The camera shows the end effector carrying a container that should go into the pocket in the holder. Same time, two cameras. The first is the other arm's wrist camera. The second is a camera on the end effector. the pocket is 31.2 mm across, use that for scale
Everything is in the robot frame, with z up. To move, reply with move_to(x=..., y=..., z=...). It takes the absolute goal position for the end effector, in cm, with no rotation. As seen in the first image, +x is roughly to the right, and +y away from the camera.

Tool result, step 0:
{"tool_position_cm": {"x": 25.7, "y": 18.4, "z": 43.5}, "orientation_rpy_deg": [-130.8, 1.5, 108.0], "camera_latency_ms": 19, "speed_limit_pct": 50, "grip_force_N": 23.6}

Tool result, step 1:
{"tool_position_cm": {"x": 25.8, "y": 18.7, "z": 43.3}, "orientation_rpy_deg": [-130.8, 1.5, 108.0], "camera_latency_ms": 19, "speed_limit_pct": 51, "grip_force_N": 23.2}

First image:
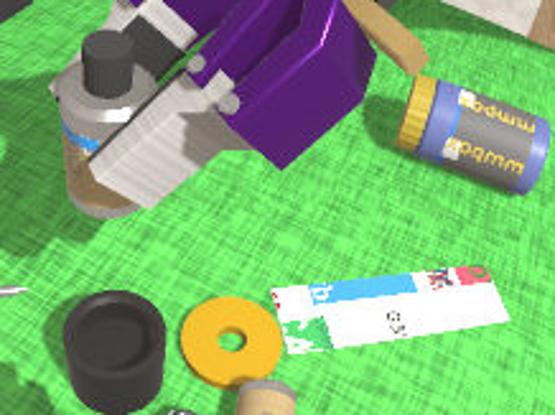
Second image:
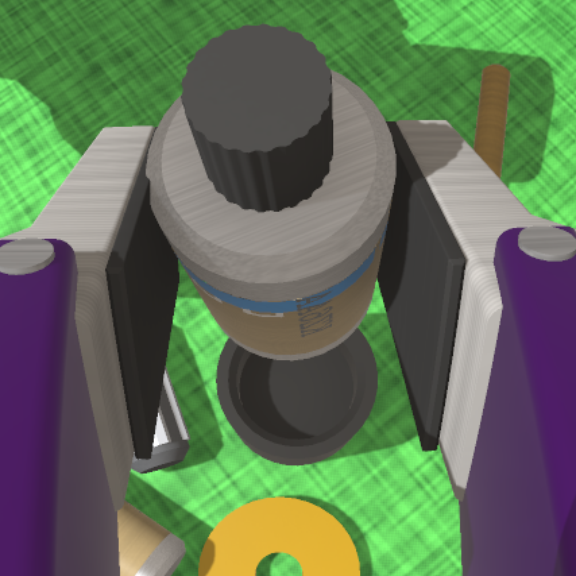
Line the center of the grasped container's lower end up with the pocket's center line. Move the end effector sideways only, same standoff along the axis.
move_to(x=25.8, y=18.9, z=43.3)

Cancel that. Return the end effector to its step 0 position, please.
move_to(x=25.7, y=18.4, z=43.5)

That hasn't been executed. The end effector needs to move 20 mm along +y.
move_to(x=25.8, y=20.7, z=43.3)
